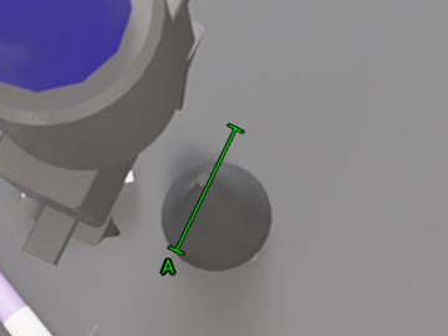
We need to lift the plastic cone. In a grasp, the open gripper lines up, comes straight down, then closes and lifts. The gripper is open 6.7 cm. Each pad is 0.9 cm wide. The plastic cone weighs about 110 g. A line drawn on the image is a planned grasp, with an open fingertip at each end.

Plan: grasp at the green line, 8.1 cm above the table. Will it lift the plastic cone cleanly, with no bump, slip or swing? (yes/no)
yes
